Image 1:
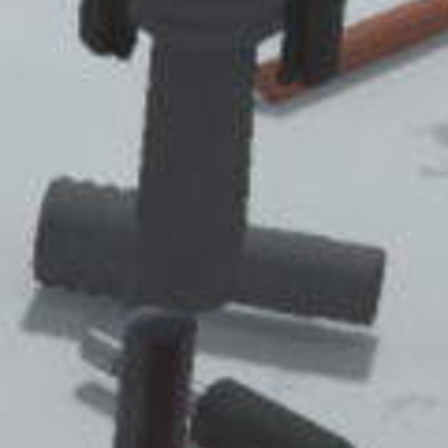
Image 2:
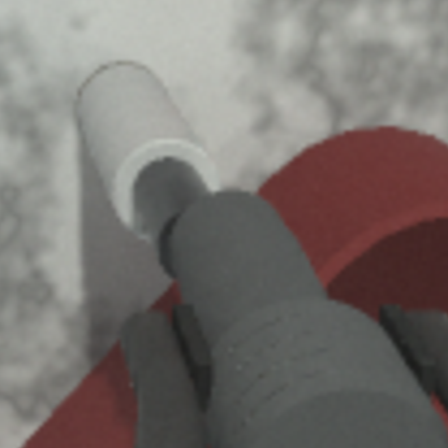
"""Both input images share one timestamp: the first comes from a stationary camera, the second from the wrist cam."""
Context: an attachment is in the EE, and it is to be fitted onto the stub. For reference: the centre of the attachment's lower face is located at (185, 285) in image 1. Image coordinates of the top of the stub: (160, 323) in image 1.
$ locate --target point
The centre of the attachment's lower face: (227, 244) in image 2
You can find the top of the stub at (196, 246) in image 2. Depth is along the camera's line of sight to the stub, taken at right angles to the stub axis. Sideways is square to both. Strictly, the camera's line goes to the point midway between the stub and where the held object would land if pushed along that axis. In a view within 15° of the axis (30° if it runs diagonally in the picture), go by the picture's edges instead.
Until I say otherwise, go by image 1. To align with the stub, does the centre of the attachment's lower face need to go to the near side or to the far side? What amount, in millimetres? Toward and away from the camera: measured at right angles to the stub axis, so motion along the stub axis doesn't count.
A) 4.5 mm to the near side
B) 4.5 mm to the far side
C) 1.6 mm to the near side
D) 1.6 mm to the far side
C
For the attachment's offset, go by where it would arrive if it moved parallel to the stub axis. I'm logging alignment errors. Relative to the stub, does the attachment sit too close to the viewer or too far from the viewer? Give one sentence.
It sits too far from the viewer.
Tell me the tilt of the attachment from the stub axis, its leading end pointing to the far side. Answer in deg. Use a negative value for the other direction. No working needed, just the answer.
3
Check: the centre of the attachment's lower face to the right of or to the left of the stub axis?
right
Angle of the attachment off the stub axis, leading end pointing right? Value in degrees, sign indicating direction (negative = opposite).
1
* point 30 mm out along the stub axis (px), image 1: (177, 132)
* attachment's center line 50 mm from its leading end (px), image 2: (315, 425)
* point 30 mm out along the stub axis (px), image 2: (241, 329)
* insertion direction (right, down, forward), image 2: [-0.01, -0.33, 0.95]
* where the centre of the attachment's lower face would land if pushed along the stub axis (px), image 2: (219, 231)
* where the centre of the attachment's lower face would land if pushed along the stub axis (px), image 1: (182, 320)
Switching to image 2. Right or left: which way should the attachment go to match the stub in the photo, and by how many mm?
Left, 3.5 mm
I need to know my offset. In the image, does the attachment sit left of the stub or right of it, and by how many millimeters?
Right of it, 3.5 mm
